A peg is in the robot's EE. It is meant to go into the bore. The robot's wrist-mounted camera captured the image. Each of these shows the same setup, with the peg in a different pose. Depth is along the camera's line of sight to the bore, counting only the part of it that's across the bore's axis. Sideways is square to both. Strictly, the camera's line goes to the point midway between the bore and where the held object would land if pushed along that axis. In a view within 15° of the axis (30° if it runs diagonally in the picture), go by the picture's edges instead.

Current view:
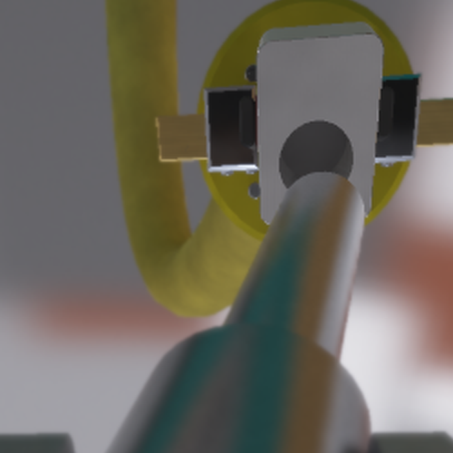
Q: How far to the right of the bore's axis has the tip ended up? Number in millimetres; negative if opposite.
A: 0
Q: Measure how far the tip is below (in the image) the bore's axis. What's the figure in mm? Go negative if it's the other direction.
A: 2
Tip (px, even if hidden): [322, 214]
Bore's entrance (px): [315, 162]
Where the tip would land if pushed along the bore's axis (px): [316, 170]

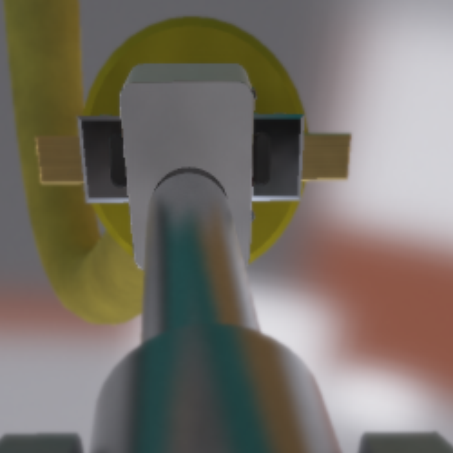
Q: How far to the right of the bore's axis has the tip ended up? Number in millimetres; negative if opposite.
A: 0
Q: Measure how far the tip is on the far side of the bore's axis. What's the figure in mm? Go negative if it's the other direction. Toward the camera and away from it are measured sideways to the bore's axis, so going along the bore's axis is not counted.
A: -3
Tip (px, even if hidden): [188, 215]
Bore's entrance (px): [189, 209]
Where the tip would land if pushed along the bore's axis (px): [189, 195]

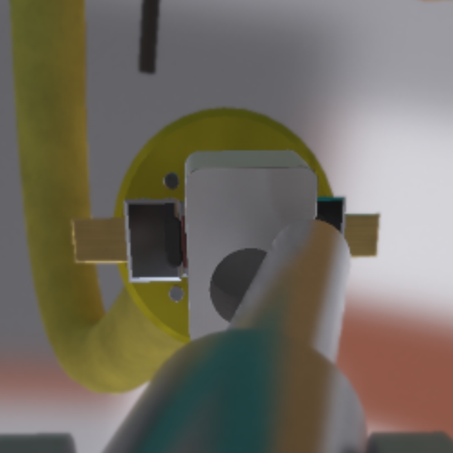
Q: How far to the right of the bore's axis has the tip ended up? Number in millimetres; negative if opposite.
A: 13
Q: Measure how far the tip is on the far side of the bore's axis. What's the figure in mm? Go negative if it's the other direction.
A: -1
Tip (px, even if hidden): [309, 260]
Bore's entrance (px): [248, 289]
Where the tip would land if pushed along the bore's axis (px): [306, 254]

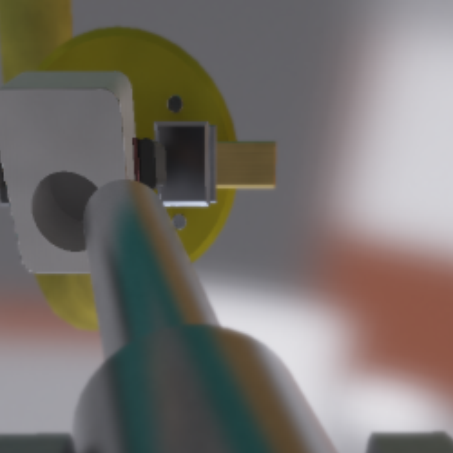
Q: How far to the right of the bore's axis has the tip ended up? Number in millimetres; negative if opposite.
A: 10
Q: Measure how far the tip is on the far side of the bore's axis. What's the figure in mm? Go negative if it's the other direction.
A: -10
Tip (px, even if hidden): [125, 222]
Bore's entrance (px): [70, 213]
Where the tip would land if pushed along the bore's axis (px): [134, 195]

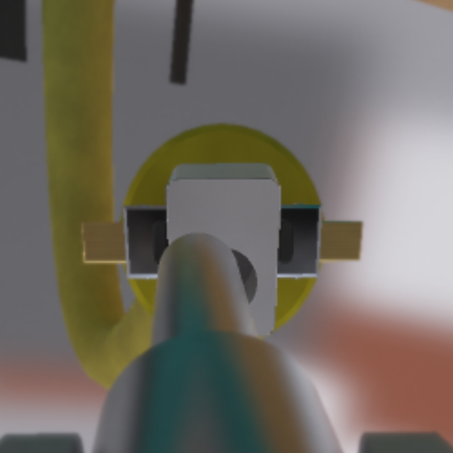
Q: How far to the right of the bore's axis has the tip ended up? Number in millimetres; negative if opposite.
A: -5
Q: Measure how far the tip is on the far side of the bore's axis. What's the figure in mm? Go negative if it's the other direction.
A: -8
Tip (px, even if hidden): [197, 272]
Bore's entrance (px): [223, 283]
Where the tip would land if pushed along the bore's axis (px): [200, 244]

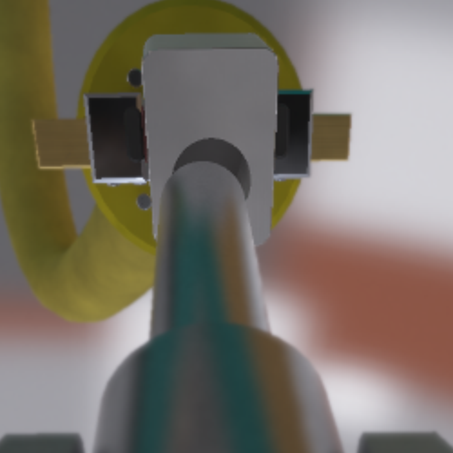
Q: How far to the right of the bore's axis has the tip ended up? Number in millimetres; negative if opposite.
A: -2
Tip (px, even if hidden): [202, 204]
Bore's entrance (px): [211, 182]
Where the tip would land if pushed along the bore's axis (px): [199, 183]

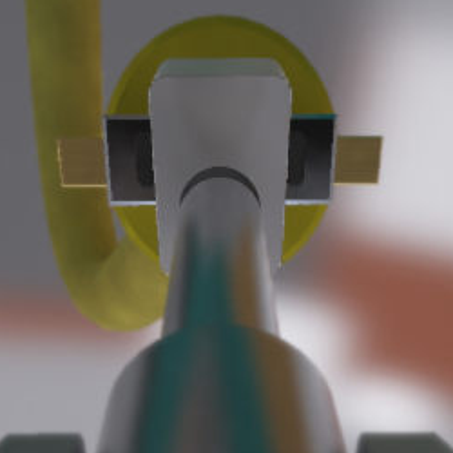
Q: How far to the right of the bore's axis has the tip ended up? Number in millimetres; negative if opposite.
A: 0
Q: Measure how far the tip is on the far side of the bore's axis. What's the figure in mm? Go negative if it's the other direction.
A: 0
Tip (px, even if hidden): [219, 219]
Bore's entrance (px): [219, 211]
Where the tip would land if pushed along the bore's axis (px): [219, 211]

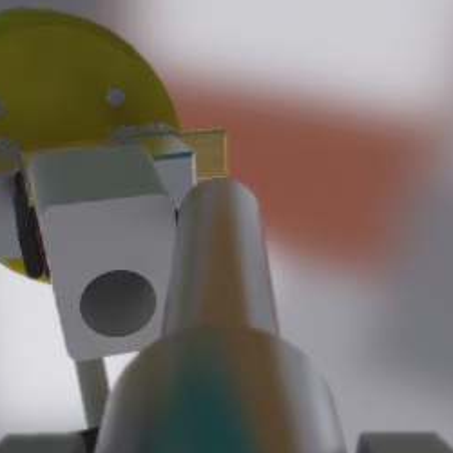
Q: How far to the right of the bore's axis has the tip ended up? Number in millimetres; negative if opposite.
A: 25
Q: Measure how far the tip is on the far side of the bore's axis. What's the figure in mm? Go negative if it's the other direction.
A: -10
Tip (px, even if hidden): [219, 219]
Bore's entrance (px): [118, 305]
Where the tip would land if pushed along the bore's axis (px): [215, 211]
